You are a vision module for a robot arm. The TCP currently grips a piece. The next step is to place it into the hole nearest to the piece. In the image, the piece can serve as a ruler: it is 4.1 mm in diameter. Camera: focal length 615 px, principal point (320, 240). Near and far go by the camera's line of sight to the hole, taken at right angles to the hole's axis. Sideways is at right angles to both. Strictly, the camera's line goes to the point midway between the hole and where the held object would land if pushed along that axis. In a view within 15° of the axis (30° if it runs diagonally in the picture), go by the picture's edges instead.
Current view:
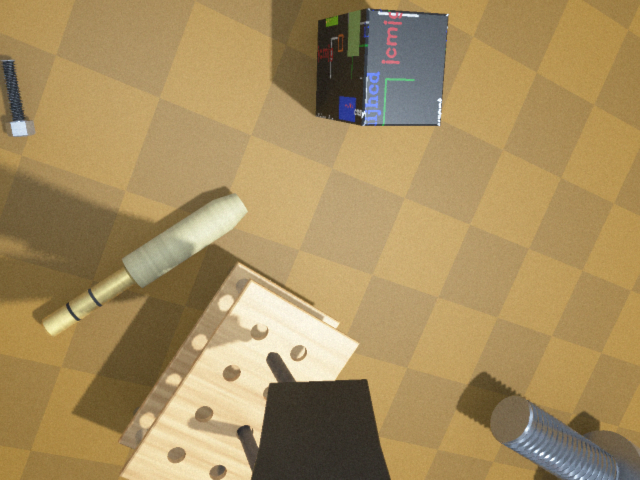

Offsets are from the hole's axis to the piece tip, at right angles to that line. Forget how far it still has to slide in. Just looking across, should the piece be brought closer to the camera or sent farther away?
closer
